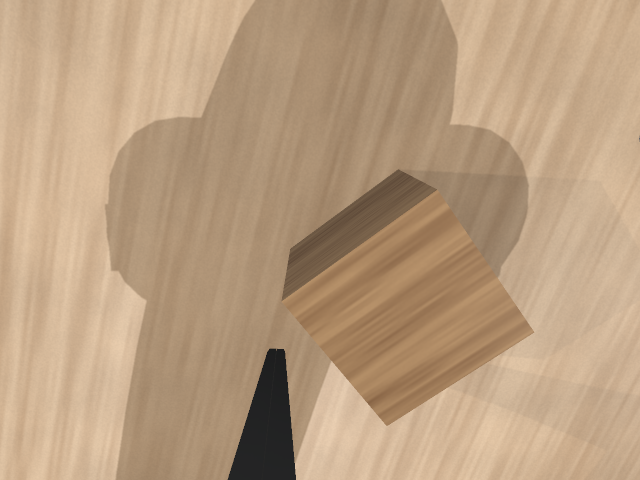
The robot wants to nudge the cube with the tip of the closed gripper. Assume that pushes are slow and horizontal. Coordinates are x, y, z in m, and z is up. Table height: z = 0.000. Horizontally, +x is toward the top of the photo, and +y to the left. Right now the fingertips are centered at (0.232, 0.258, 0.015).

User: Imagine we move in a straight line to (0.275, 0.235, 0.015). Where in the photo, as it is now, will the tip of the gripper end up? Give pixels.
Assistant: (345, 226)

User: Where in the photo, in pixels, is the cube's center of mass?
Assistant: (393, 284)

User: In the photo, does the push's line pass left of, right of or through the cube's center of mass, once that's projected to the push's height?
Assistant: Left of it

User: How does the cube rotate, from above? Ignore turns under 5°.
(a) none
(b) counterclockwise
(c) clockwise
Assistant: c

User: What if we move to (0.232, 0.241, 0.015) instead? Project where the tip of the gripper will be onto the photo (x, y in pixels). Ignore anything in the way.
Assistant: (325, 351)
